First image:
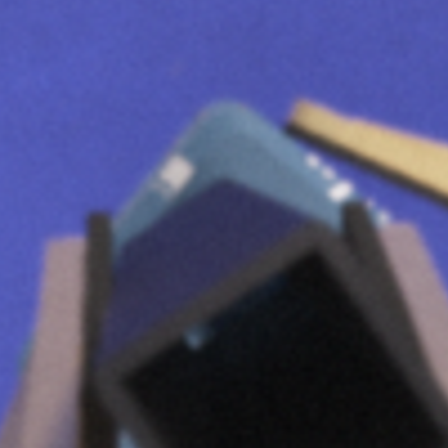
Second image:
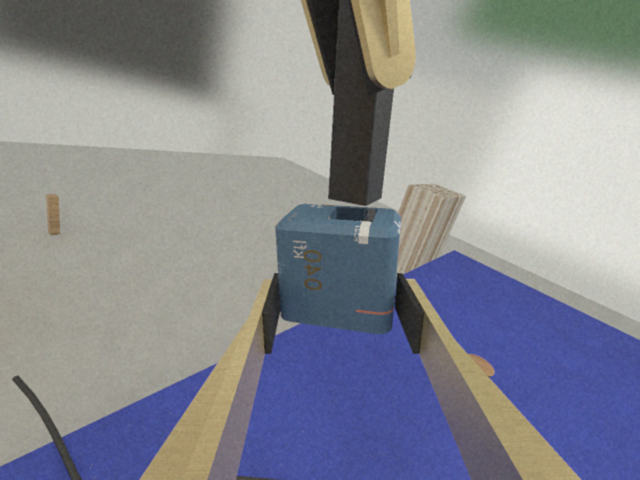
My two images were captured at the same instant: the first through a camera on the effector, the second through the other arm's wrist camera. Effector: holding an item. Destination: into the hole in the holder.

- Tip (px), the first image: (208,266)
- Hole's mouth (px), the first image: (223,274)
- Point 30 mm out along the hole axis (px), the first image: (232,318)
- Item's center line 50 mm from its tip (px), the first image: (237,321)
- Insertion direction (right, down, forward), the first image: [0.03, -0.02, 1.00]
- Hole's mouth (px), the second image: (353,213)
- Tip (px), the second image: (355,198)
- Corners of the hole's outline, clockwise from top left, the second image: (336,207), (377,209), (373,222), (327,218)
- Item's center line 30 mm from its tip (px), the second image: (362,109)
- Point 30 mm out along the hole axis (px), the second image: (356,125)
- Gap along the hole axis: 5.2 mm
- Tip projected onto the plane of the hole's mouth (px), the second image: (354,212)
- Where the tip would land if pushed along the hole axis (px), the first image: (208,260)
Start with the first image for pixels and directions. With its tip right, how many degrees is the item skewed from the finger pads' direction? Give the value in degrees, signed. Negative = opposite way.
0
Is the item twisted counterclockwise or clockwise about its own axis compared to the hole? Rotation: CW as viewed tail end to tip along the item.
Clockwise
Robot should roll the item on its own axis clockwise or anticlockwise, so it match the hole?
anticlockwise
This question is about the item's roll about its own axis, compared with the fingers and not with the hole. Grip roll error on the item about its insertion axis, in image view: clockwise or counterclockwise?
counterclockwise
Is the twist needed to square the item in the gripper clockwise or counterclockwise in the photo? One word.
clockwise
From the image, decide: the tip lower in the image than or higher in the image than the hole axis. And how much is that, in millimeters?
Higher, 1.5 mm
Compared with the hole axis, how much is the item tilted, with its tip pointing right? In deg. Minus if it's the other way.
-1
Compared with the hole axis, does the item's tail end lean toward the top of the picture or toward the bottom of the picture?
Up
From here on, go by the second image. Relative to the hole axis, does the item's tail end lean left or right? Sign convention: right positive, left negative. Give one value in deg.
3
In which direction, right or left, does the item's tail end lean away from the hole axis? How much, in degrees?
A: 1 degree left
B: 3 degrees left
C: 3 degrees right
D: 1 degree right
C
